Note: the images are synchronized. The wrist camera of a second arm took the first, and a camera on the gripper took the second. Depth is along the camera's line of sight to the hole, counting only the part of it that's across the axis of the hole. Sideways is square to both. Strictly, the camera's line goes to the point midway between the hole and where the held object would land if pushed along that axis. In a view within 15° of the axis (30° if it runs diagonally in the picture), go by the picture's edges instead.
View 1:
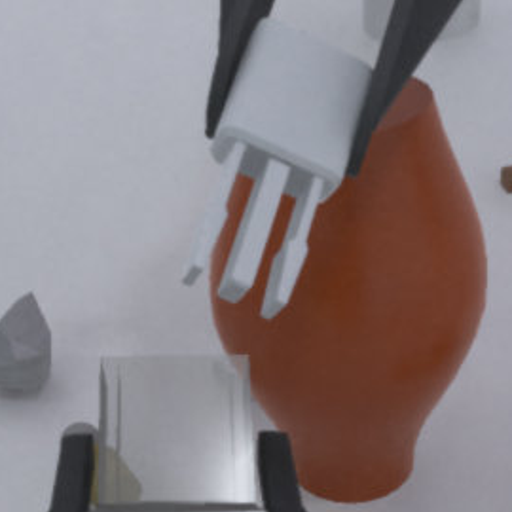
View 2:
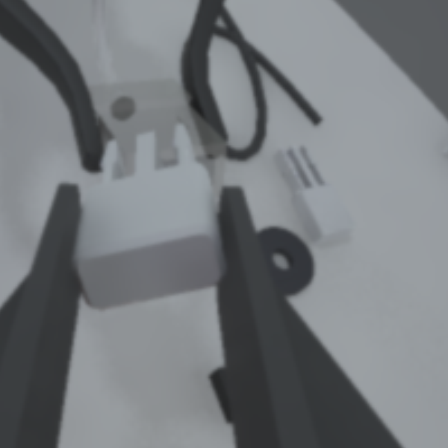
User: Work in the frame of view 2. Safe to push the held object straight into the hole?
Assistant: Not yet. Tilt the held object's back end 13° right and 14° away from the camera, pivoting on its tip. Twist it 15° clockwise, as seen from its back end. Move the held object 1 mm right and 14 mm away from the camera. Then push it straight in.
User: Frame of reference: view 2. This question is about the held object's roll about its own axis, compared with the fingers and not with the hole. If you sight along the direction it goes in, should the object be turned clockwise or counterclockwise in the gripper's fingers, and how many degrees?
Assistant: Clockwise, 15 degrees
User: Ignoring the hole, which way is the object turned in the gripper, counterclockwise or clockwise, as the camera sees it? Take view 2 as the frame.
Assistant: It's turned counterclockwise in the gripper.
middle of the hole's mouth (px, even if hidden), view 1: (174, 372)
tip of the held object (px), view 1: (233, 293)
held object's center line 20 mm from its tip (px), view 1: (269, 182)
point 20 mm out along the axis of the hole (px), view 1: (173, 262)
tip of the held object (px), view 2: (150, 149)
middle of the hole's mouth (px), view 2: (176, 176)
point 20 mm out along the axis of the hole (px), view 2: (212, 222)
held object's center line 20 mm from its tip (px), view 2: (149, 193)
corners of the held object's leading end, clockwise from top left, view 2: (107, 141), (183, 123), (192, 157), (118, 174)
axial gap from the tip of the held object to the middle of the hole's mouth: 8 mm
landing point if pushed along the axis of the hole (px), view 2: (137, 133)
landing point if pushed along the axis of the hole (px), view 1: (235, 342)
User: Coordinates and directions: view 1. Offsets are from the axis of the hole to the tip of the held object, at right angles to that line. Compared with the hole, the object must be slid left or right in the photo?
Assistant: Left
